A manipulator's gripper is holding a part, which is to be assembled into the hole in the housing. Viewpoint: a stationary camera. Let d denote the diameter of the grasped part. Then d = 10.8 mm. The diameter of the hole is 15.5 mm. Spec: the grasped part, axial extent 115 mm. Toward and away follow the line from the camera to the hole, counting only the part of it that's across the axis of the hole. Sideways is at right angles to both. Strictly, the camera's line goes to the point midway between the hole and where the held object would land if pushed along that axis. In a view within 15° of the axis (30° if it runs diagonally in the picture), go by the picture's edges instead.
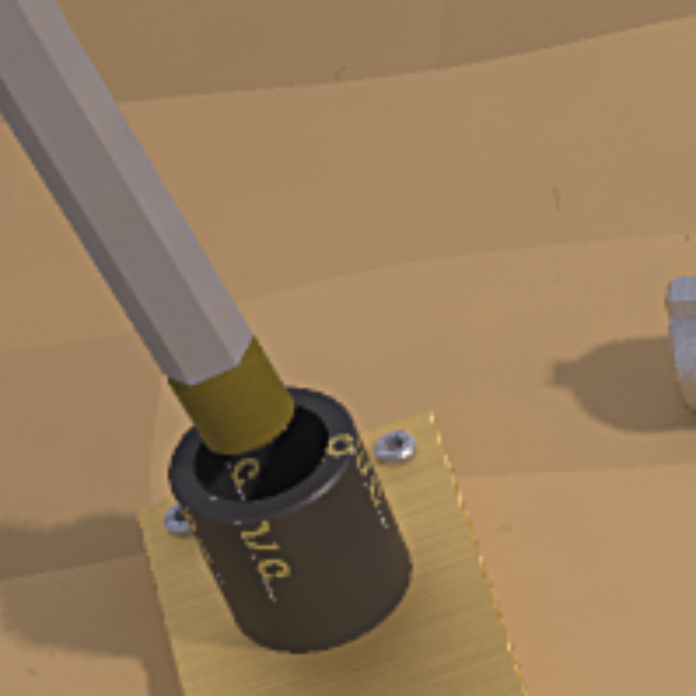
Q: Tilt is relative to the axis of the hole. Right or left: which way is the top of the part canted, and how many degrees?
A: Left, 6 degrees

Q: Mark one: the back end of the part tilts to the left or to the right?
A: left

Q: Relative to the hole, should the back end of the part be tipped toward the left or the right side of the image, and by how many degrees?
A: Toward the right side, 6 degrees

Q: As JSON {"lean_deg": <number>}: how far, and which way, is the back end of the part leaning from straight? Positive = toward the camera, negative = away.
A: {"lean_deg": -10}

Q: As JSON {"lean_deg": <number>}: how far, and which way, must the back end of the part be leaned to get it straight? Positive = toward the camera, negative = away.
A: {"lean_deg": 10}

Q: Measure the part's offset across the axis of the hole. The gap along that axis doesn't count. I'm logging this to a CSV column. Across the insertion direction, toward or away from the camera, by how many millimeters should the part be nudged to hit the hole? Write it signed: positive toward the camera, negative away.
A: 1.6
